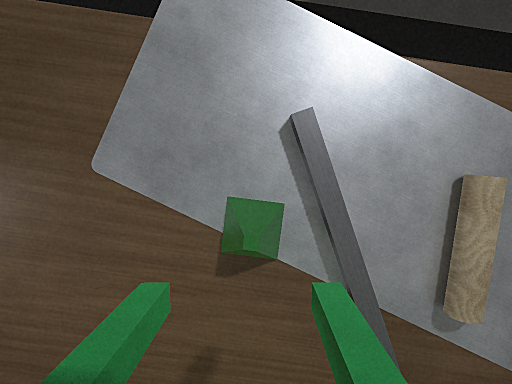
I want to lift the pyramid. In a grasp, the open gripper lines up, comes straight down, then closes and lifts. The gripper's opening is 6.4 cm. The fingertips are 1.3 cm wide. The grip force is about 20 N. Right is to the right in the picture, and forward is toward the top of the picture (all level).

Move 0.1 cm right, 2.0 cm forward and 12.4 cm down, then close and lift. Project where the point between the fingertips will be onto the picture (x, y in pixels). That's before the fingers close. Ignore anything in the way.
(251, 212)

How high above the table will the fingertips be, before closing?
3.8 cm

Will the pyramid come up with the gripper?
No

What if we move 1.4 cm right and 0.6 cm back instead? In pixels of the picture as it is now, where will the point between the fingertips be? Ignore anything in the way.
(272, 309)
